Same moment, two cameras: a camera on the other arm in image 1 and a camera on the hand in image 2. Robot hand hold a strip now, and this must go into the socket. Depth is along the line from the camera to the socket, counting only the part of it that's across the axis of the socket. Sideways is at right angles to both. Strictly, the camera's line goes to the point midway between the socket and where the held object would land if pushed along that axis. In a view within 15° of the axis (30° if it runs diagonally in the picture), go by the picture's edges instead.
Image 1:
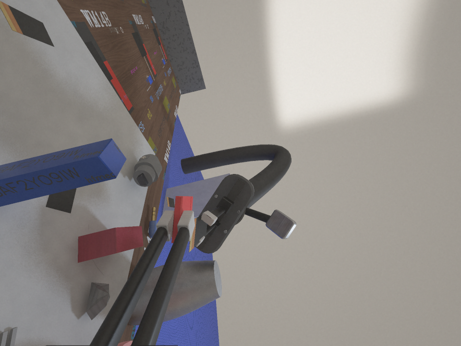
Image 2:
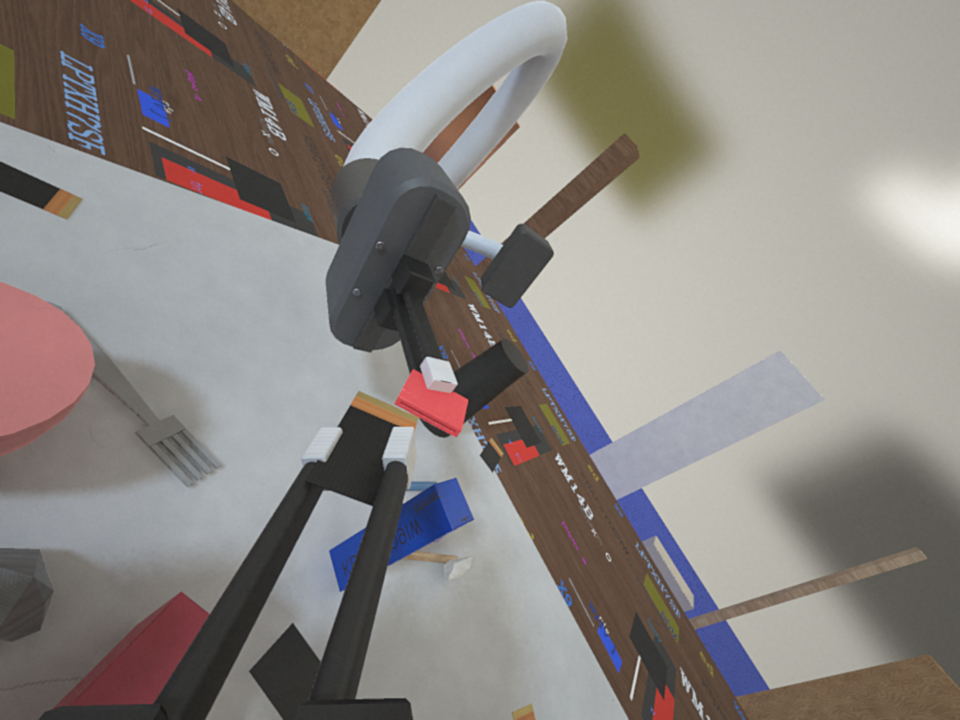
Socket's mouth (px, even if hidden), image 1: (188, 215)
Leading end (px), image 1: (190, 236)
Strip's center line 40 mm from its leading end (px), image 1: (205, 225)
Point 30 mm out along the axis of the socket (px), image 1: (198, 212)
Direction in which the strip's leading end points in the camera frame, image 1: [-0.13, -0.09, -0.99]
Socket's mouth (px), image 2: (428, 417)
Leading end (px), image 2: (388, 404)
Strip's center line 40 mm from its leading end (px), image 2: (358, 479)
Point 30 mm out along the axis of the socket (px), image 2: (409, 469)
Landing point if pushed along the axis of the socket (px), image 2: (393, 396)
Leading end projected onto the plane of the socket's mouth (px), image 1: (188, 237)

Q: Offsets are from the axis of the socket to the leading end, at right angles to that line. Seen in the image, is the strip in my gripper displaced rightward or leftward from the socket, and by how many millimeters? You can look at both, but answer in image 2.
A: Leftward, 16.3 mm

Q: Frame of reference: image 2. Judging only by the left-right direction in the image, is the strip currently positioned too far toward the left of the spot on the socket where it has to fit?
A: Yes

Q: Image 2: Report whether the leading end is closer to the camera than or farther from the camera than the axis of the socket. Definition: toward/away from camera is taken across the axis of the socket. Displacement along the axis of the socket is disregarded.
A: Closer

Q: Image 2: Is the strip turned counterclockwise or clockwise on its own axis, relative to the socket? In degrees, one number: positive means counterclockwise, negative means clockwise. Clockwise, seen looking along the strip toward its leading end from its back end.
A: 2.5

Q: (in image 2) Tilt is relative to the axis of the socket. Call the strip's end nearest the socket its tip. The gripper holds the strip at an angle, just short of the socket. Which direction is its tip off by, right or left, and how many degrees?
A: Left, 4.0 degrees

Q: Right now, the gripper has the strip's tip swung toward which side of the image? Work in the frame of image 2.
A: Left

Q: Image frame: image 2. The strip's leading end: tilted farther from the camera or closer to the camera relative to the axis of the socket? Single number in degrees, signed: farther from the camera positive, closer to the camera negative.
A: 3.3

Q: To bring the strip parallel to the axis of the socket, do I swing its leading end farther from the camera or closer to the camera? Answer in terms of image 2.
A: Closer

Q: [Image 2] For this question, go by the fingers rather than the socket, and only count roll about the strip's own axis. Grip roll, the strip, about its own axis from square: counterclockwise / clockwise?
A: Clockwise

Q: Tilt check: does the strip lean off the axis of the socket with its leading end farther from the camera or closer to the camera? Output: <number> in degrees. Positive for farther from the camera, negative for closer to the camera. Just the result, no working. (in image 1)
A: 5.0
